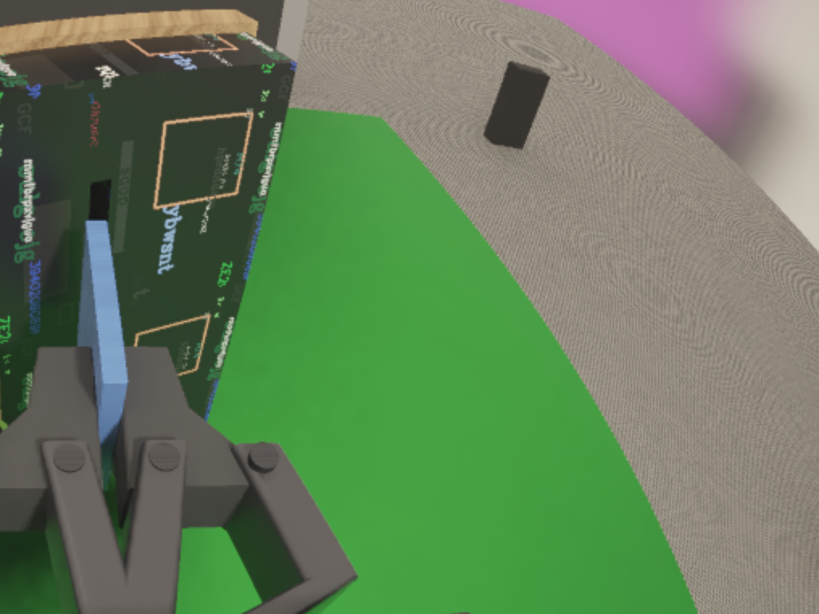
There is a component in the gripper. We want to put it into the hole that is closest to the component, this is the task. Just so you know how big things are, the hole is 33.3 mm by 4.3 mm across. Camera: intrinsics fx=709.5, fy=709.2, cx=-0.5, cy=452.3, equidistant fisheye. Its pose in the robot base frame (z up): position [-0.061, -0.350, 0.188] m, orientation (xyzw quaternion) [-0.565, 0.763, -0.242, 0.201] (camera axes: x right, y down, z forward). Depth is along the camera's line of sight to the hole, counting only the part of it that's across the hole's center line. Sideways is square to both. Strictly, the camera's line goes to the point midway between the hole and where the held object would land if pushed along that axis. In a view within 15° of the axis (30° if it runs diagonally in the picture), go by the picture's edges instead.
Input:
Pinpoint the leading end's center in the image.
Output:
(90,284)
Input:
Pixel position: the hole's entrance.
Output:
(96,251)
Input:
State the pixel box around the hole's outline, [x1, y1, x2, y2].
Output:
[82, 178, 111, 314]
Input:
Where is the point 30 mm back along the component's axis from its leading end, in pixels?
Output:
(102,413)
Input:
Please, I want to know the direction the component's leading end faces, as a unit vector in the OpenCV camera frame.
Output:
[0.01, -0.85, 0.52]
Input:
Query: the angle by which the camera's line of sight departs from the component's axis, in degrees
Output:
45.3 degrees
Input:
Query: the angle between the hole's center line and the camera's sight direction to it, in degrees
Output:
45.1 degrees
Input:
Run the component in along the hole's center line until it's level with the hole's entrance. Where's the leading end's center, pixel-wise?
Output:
(73,260)
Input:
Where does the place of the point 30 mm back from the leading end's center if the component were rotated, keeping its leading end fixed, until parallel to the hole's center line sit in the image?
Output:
(166,394)
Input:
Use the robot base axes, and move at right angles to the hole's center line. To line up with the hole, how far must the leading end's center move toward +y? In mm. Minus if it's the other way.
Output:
-4.9
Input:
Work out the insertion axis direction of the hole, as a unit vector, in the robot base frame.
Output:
[1.00, 0.06, 0.00]
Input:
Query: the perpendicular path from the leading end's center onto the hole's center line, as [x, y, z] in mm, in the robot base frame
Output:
[0.3, -4.9, 1.2]
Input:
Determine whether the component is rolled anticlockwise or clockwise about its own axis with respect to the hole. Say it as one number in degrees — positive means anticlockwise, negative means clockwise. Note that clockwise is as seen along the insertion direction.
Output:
1.0
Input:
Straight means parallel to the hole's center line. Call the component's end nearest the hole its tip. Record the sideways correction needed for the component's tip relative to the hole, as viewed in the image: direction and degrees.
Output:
Left, 20.3°
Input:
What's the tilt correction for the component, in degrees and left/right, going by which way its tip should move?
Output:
20.3° left
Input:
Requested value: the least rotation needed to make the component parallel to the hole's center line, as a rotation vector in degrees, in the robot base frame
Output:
[0, 5, 21]
